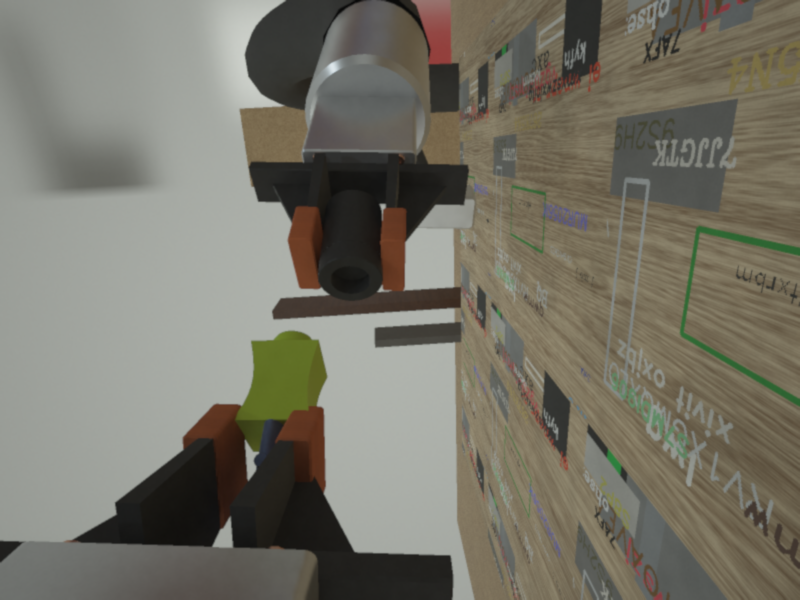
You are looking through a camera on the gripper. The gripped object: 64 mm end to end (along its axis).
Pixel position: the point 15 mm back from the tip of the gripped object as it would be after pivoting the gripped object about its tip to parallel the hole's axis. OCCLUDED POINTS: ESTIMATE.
(288, 380)

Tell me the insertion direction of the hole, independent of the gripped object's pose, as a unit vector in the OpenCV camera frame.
[-0.03, -0.77, 0.64]

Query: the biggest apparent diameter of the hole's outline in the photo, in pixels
40

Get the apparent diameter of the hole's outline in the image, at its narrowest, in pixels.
27

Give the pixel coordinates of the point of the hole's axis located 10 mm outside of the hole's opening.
(349, 301)

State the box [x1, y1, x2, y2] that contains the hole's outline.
[330, 266, 370, 293]

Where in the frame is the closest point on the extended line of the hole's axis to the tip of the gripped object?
(347, 337)

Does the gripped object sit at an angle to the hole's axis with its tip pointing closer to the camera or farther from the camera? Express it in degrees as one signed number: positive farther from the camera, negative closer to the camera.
-1

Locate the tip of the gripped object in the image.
(294, 341)

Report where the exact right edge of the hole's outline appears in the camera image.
(370, 282)

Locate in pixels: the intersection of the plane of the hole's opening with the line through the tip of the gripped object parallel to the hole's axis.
(302, 283)

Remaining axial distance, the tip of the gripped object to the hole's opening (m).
0.0258 m

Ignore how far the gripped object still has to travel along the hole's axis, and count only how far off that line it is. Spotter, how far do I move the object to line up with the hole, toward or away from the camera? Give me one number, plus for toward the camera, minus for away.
+4.5 mm

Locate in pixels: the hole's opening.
(350, 280)

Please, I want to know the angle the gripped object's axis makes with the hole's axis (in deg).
1
